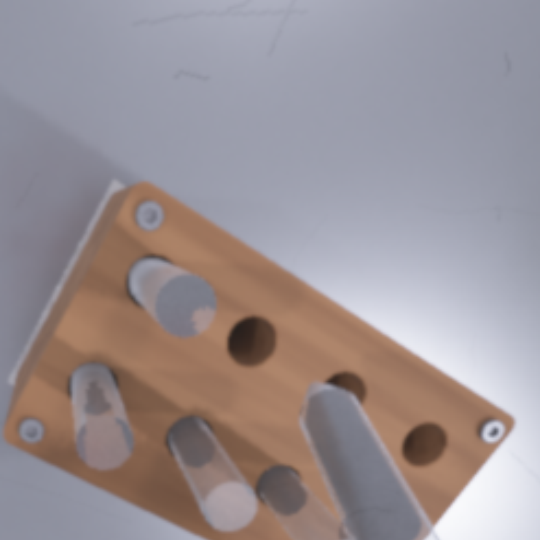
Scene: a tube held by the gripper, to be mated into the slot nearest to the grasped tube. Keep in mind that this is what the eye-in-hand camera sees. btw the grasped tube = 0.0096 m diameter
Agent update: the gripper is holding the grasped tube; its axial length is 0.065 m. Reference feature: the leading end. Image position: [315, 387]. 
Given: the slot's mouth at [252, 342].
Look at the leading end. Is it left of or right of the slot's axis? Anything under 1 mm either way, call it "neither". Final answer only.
Right
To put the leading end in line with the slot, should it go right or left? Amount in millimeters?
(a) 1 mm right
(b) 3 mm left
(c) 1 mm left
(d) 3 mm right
b
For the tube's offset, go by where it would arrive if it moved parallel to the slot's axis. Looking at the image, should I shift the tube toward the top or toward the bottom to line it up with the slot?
Shift it toward the top of the image.
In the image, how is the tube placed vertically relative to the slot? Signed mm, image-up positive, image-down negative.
-2 mm
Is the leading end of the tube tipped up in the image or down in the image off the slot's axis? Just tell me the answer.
Up
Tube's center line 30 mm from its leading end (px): [371, 497]
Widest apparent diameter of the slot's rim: 52 px
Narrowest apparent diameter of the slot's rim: 47 px
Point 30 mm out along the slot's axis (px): [301, 374]
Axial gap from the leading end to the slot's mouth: 30 mm
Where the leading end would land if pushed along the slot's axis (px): [262, 352]
